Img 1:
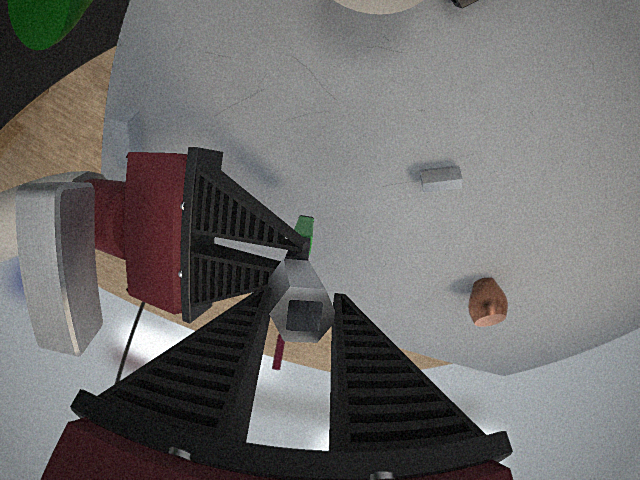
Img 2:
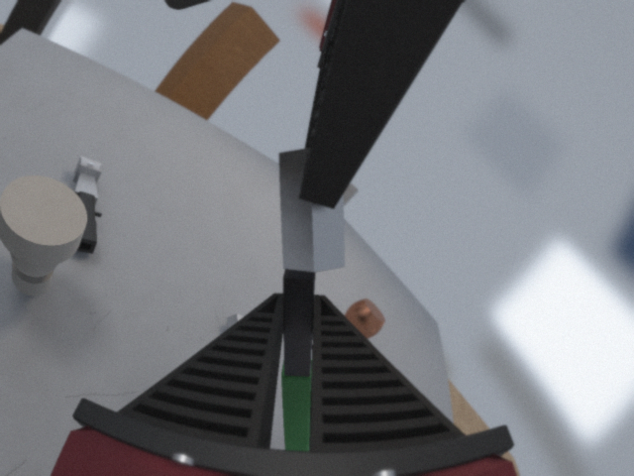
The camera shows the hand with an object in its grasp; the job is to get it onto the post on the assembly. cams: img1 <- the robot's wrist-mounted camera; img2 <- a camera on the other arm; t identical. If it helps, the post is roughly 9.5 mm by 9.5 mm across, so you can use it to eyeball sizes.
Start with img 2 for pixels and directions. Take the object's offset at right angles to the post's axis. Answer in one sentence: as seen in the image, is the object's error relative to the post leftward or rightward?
Its error is rightward.
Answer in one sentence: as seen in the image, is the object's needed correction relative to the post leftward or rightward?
Its needed correction is leftward.
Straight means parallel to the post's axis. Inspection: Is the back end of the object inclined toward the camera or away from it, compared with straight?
The back end is inclined 9° away from the camera.
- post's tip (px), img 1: (295, 268)
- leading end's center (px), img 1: (293, 280)
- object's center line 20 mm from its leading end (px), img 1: (299, 299)
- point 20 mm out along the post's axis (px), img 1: (291, 287)
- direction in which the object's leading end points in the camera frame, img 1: [-0.17, -0.19, 0.97]
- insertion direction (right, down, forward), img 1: [0.00, -0.24, 0.97]
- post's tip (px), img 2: (299, 272)
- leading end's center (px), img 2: (314, 264)
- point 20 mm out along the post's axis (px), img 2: (301, 207)
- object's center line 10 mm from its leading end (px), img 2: (312, 231)
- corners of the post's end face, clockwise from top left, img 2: (286, 265), (315, 267), (315, 279), (282, 277)
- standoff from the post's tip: 0.27 cm
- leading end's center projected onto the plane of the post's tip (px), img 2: (313, 272)
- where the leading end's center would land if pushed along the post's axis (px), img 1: (294, 278)
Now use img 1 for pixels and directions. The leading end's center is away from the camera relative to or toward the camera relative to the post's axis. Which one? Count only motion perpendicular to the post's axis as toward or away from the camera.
away
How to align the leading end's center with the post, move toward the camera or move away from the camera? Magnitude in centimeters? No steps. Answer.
0.42 cm toward
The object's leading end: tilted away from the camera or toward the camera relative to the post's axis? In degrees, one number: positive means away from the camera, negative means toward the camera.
5
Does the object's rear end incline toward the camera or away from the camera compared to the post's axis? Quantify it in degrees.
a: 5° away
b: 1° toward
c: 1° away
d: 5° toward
d
